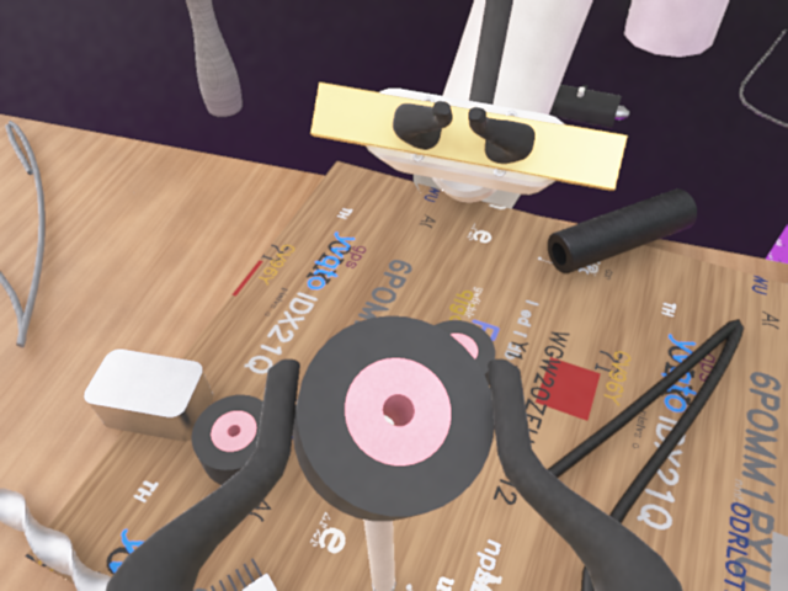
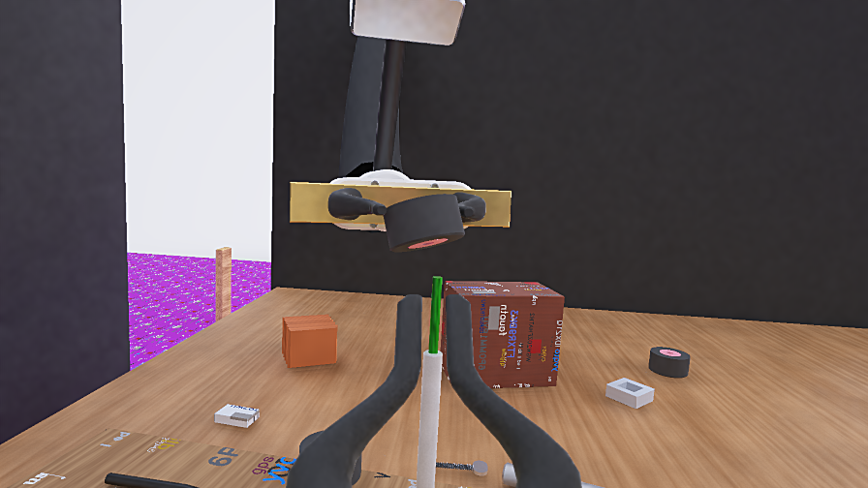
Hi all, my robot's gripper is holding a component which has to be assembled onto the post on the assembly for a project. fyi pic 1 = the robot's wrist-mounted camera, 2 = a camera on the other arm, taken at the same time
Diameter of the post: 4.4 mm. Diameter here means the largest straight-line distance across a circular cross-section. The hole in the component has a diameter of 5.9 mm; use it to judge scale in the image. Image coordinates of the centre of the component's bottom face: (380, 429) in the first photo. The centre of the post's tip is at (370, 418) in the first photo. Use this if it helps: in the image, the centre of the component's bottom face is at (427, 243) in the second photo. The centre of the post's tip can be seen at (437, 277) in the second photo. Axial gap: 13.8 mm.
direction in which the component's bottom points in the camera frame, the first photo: [-0.19, 0.38, 0.91]
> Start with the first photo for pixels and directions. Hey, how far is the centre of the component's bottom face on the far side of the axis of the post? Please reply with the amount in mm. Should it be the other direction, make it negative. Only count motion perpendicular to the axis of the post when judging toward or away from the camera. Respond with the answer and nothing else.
-10.4
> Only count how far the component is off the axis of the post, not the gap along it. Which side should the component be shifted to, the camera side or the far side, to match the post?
The far side, 10.4 mm.
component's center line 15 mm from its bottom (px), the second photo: (421, 212)
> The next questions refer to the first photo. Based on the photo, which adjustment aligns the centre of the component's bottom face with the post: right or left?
left
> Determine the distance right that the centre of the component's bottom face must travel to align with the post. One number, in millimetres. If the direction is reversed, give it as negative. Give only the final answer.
-2.2
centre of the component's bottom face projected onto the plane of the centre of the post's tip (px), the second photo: (426, 272)
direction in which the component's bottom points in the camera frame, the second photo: [0.21, 0.97, -0.12]
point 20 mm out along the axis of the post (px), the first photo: (366, 371)
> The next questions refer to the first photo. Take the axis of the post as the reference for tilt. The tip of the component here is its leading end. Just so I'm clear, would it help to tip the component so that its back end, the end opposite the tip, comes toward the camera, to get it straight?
No
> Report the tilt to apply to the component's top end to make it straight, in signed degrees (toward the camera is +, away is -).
-18.6°
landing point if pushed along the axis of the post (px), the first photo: (382, 459)
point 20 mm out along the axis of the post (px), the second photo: (440, 233)
